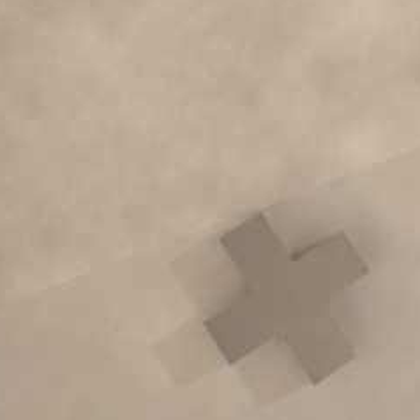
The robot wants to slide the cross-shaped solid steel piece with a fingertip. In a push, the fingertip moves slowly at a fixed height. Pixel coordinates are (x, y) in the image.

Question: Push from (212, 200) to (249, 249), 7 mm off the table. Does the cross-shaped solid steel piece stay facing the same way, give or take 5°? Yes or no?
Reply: Yes
